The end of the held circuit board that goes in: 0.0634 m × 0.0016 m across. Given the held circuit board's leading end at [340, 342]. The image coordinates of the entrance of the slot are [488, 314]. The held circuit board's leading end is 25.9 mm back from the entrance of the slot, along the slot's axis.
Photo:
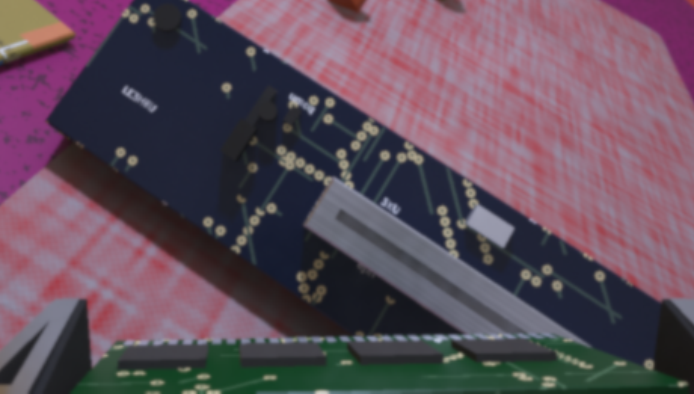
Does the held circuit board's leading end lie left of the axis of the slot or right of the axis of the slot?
left
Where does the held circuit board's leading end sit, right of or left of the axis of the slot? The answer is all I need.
left
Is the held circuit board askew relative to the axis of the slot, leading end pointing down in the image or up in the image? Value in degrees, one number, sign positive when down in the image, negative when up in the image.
2
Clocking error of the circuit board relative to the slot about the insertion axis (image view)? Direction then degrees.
CCW 33 deg
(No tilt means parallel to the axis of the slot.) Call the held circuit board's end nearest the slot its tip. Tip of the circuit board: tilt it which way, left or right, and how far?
6° to the right
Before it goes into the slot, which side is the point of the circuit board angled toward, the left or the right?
It's angled toward the left.
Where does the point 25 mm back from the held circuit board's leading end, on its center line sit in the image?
[375, 382]
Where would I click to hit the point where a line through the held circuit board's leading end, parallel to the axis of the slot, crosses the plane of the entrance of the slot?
[332, 313]
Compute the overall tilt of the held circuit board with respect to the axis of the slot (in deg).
6°
